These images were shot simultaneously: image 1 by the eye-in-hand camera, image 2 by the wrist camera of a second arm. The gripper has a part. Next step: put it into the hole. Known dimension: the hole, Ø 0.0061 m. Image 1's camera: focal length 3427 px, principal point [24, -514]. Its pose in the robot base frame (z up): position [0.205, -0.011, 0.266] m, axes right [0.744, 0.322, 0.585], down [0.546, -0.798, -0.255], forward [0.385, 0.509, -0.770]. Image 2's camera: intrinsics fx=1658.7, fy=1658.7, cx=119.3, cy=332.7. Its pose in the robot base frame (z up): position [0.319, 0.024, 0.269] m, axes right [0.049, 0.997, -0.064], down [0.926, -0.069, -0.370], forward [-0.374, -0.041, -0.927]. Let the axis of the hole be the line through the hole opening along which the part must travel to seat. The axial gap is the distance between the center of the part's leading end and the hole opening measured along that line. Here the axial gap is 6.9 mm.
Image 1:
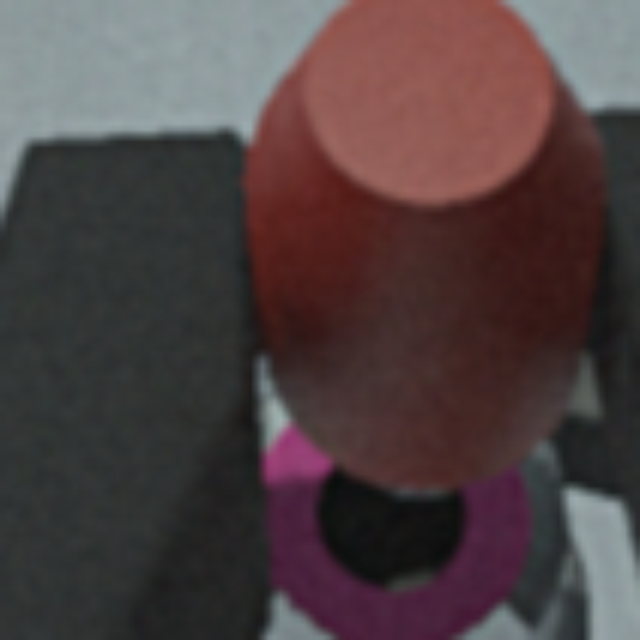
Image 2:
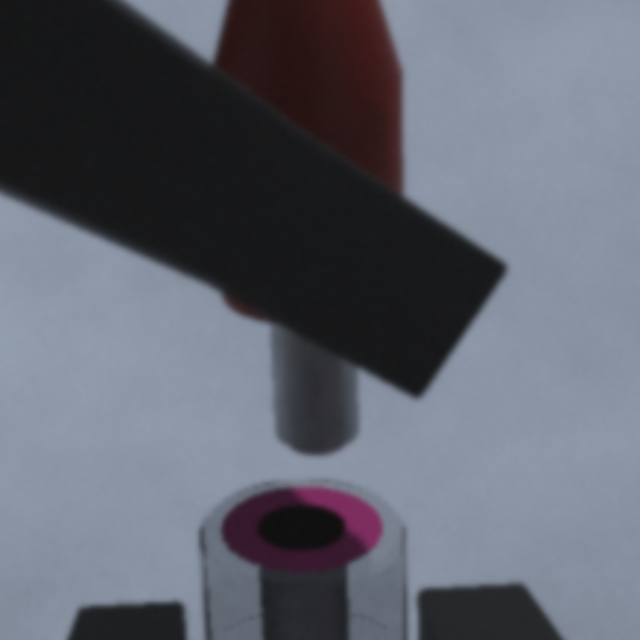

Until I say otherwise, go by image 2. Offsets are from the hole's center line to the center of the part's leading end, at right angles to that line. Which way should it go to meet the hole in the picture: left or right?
Left
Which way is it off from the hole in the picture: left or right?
Right
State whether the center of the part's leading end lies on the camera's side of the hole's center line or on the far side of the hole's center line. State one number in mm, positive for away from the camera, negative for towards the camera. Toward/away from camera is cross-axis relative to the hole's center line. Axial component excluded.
-0.6
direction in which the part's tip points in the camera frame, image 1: [0.08, 0.56, 0.82]
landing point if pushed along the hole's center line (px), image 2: [320, 531]
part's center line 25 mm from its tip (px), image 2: [304, 72]
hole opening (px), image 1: [391, 514]
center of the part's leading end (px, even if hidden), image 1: [417, 432]
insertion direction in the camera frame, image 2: [0.08, 0.90, 0.42]
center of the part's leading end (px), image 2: [317, 441]
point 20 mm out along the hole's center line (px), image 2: [290, 254]
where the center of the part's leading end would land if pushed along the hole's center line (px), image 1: [415, 489]
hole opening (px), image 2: [301, 527]
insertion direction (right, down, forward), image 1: [0.08, 0.56, 0.82]
